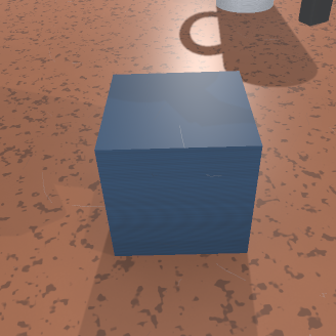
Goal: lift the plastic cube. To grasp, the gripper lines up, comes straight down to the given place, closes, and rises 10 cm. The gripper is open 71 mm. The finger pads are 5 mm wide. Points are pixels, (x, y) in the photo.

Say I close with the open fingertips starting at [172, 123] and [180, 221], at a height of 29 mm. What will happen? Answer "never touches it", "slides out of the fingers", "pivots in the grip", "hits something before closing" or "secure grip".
secure grip
